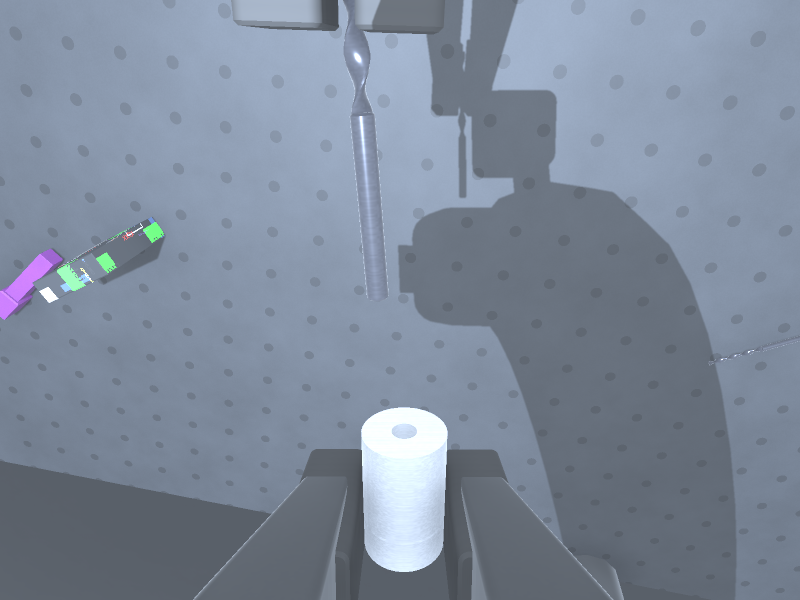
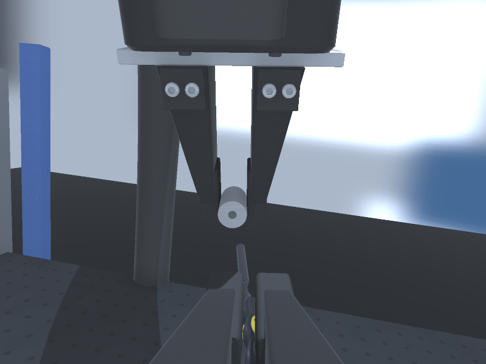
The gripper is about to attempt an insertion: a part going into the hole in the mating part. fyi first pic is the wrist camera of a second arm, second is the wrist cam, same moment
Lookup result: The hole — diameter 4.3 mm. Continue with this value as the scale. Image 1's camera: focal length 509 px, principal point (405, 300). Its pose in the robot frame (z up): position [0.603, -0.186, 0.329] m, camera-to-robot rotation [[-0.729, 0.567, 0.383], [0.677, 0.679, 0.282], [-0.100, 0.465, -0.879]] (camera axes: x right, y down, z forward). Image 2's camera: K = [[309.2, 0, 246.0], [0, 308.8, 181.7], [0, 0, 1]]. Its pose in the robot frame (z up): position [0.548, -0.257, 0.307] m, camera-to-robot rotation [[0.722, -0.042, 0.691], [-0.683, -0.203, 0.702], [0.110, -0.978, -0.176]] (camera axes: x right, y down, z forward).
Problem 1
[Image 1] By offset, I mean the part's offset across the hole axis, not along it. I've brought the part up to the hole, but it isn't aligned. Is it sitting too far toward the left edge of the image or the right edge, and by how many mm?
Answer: The left edge, 4.2 mm

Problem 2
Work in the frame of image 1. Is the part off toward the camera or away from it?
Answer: away

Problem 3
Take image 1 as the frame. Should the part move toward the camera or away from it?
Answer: toward

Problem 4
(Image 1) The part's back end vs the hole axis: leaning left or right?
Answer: Left

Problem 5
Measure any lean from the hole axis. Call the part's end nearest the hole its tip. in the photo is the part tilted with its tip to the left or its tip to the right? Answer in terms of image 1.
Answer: right

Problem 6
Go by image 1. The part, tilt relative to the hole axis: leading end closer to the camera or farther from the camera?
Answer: Farther

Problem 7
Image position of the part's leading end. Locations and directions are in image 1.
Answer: (378, 297)

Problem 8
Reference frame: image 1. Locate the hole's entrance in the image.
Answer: (404, 431)

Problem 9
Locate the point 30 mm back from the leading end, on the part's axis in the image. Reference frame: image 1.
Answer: (361, 101)

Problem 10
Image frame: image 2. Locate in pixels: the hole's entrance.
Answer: (232, 214)

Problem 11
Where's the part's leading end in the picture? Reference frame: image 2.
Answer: (240, 247)

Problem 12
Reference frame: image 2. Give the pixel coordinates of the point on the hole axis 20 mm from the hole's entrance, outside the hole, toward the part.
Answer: (230, 233)

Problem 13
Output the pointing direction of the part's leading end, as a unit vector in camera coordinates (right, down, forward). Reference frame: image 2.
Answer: [-0.06, -0.24, 0.97]

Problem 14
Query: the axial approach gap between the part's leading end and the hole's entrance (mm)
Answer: 21.8 mm

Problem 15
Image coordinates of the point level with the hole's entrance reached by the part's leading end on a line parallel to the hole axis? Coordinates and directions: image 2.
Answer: (241, 225)

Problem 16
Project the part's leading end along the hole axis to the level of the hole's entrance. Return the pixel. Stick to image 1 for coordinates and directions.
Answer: (379, 412)

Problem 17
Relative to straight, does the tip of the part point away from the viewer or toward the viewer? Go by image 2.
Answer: away

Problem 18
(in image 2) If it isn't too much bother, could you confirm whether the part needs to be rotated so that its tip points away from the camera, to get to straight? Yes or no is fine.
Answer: No
